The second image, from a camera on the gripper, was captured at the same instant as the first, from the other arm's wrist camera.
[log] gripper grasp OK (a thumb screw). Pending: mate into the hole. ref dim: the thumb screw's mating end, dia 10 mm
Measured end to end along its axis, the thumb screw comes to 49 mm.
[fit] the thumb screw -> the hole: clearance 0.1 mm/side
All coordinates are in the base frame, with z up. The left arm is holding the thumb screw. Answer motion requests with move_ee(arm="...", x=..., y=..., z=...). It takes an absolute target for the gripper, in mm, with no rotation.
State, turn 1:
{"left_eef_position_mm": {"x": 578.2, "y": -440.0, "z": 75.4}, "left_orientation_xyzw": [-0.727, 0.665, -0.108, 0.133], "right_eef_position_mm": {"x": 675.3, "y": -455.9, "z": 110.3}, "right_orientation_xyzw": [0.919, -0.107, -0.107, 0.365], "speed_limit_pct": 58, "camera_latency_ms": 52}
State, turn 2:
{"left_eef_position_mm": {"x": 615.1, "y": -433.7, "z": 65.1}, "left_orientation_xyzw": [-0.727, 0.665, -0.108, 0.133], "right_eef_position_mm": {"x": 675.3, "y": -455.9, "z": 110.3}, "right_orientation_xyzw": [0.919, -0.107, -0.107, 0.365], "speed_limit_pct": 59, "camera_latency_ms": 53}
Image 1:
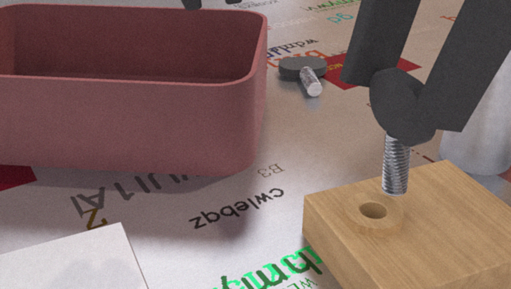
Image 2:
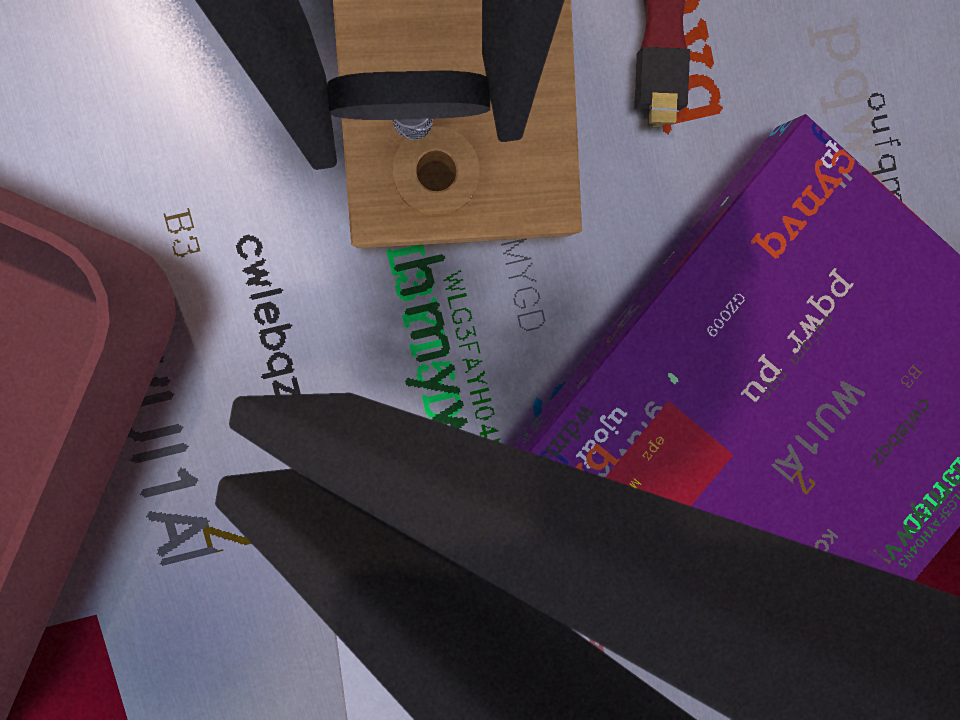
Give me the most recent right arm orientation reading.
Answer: [0.919, -0.107, -0.107, 0.365]
